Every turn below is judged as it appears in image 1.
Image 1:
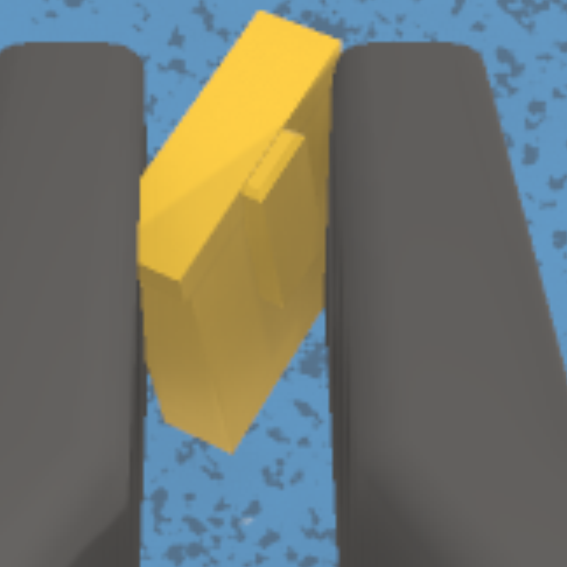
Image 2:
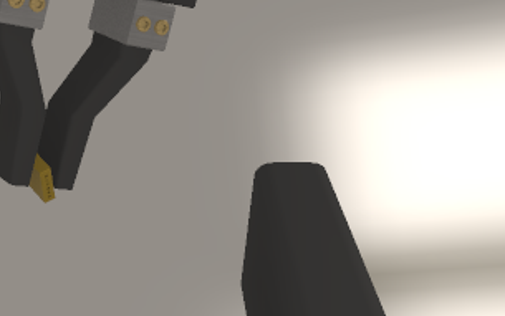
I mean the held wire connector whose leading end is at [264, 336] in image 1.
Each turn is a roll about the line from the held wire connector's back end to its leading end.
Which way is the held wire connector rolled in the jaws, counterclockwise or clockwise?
clockwise
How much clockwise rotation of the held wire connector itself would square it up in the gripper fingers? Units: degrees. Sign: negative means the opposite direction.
-31
